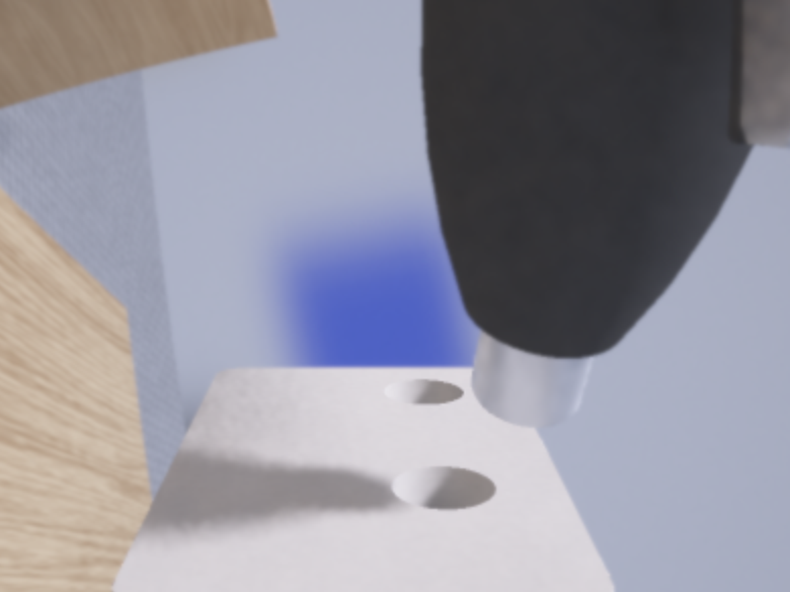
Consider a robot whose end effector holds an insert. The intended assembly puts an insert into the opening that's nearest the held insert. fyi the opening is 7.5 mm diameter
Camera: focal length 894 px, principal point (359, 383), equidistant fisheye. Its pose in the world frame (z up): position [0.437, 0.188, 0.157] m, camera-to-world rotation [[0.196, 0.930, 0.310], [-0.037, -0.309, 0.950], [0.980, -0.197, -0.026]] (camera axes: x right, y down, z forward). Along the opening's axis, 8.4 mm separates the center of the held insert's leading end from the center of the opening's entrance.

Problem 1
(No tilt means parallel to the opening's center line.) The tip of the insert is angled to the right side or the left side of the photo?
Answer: It is angled to the left side.
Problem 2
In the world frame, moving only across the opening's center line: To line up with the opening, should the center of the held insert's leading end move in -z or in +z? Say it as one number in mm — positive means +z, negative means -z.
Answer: -4.4
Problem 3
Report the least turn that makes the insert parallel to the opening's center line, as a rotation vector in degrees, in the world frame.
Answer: [-4, -4, -20]
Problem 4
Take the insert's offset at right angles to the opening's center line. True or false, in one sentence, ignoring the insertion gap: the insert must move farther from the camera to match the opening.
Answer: True, it must move farther from the camera.
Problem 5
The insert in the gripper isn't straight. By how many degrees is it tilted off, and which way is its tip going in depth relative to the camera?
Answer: 19°, tip away from the camera
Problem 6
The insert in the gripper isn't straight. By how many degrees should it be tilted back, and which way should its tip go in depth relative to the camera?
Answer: 19°, tip toward the camera
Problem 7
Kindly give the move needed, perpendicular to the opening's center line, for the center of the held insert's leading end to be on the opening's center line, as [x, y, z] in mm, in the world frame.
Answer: [-0.9, 4.0, -4.4]
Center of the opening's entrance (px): (444, 486)
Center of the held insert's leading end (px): (524, 392)
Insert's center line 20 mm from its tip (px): (589, 100)
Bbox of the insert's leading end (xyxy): [470, 359, 578, 429]
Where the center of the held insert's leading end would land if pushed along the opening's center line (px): (516, 509)
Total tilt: 21 deg
